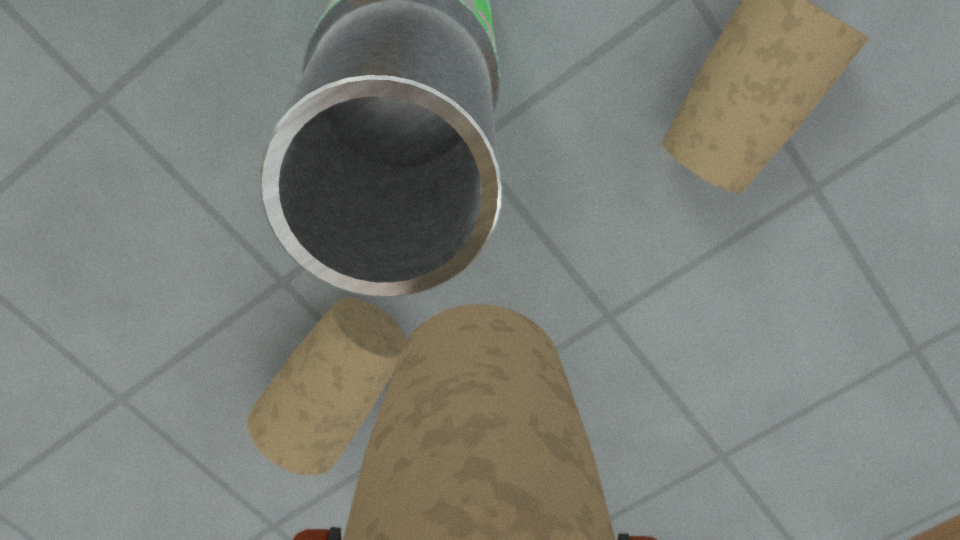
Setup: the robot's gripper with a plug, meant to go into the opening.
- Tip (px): (479, 377)
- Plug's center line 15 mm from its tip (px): (479, 450)
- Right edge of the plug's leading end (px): (561, 382)
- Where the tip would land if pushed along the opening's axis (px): (477, 333)
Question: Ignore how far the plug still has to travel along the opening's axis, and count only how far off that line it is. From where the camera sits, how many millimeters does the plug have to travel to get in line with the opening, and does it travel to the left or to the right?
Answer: 13.4 mm, to the left
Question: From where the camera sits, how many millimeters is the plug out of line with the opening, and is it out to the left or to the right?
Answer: 13.4 mm, to the right
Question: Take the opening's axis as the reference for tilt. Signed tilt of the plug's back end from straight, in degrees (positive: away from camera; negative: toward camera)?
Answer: -4°
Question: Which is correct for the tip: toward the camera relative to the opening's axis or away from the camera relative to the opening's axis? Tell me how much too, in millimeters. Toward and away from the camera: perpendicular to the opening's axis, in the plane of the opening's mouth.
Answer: 19.5 mm away
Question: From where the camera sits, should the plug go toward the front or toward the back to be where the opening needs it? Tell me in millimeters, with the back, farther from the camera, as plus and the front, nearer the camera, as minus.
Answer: -19.5 mm
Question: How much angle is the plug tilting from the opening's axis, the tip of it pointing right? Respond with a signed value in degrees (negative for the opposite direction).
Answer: 1
